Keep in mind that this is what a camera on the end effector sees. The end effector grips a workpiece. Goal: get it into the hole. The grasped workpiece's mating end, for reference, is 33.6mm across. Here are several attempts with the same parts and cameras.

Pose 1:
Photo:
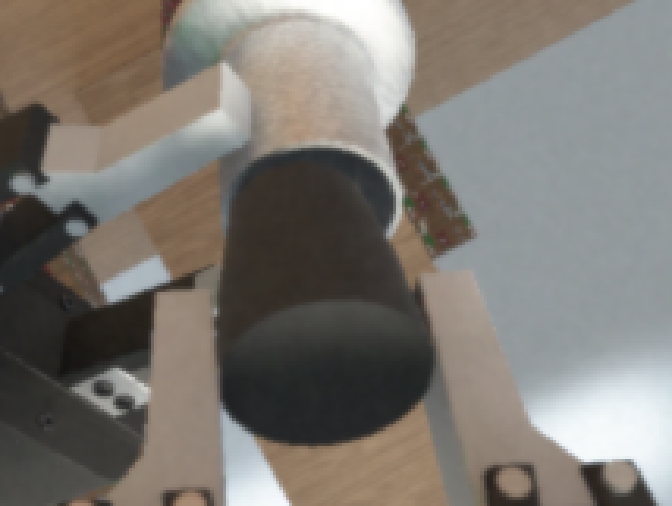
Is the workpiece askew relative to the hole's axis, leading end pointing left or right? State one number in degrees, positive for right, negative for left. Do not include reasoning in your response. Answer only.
-1.3
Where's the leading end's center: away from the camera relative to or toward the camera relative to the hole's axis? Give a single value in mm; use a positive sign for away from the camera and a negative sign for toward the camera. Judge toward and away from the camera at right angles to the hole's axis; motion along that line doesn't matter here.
-2.1
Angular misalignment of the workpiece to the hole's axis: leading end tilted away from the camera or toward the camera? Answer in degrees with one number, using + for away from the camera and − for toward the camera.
3.7
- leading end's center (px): (297, 221)
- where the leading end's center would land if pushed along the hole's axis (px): (295, 209)

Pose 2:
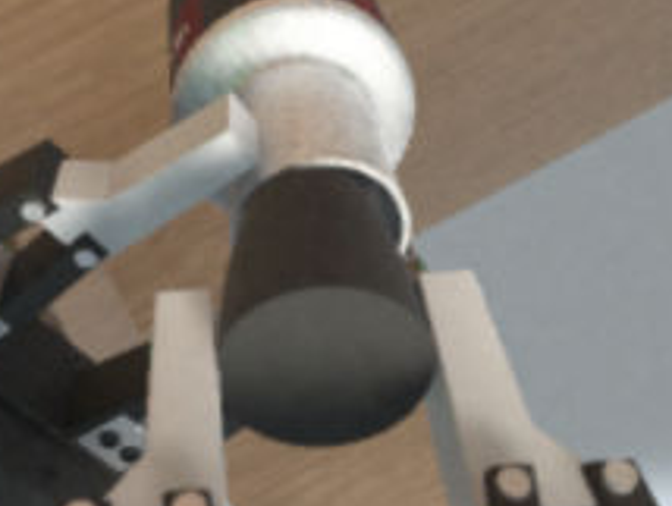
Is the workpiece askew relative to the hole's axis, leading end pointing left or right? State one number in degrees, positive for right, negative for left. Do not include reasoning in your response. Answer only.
3.4
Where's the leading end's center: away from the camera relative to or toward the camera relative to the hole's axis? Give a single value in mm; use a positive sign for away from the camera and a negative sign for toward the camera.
-4.0
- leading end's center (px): (308, 228)
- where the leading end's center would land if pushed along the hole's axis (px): (307, 225)
